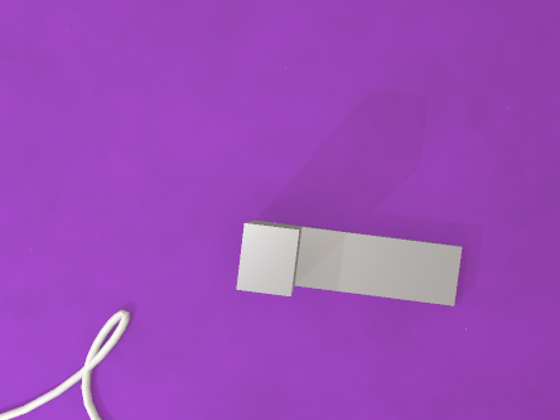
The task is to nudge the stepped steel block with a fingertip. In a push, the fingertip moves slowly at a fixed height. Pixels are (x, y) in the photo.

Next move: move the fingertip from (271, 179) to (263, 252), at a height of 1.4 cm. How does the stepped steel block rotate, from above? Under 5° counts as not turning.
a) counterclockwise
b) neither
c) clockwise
a
